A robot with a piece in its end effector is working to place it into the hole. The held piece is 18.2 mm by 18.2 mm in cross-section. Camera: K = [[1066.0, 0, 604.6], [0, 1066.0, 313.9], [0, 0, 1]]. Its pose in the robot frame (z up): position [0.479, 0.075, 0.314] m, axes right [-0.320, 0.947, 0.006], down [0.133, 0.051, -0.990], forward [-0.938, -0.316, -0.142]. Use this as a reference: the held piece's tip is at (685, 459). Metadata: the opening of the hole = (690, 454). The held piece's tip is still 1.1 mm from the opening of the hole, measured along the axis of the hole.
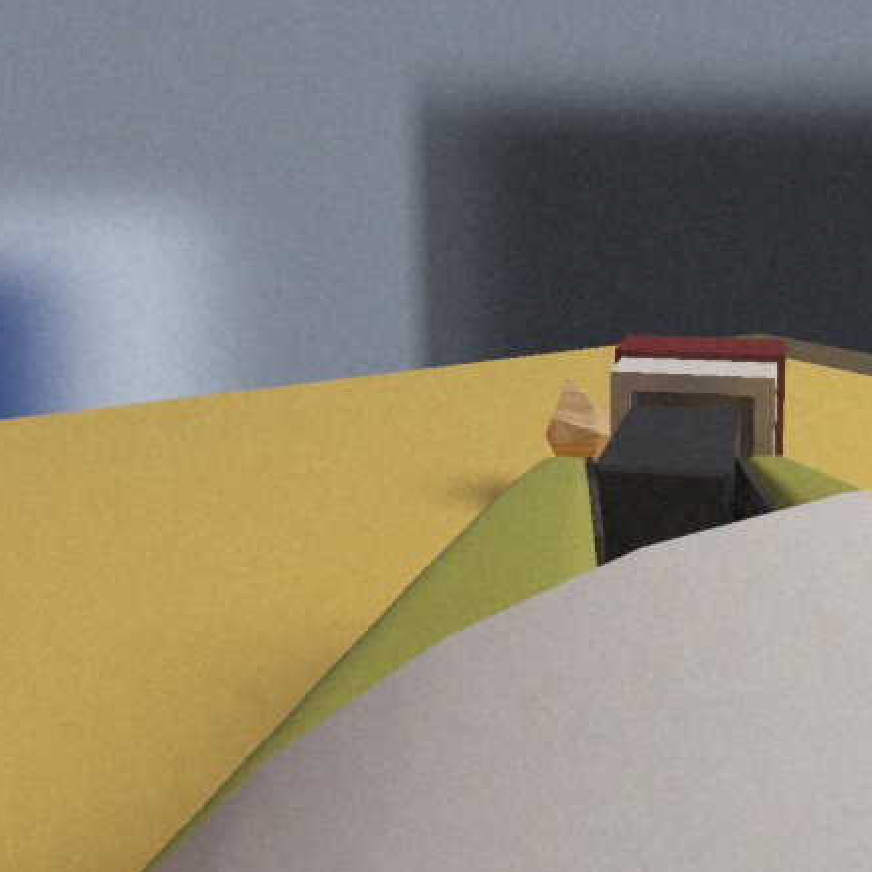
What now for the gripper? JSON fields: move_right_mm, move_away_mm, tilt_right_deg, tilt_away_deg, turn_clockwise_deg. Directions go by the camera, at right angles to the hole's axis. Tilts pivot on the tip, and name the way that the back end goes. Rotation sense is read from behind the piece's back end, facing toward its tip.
{"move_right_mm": 0.6, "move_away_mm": -0.8, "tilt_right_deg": 0, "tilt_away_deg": 0, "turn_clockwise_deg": 0}
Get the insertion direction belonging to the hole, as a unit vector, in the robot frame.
[-0.99, -0.15, 0.00]
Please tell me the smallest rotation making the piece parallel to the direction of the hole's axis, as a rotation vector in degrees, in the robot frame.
[0, 0, 0]
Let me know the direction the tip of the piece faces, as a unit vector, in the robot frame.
[-0.99, -0.16, 0.00]
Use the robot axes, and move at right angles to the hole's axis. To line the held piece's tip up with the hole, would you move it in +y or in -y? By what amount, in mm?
1 mm +y
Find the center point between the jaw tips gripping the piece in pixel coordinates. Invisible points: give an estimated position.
(663, 501)
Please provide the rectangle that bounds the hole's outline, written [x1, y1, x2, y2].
[629, 392, 754, 517]
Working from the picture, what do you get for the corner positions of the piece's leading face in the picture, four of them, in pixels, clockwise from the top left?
(636, 408), (736, 412), (734, 510), (635, 504)
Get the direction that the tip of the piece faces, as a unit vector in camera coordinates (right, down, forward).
[0.17, -0.14, 0.98]
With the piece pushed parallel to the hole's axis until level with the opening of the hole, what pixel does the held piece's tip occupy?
(685, 457)
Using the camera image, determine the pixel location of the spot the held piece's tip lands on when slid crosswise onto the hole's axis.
(690, 456)
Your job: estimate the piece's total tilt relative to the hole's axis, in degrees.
0
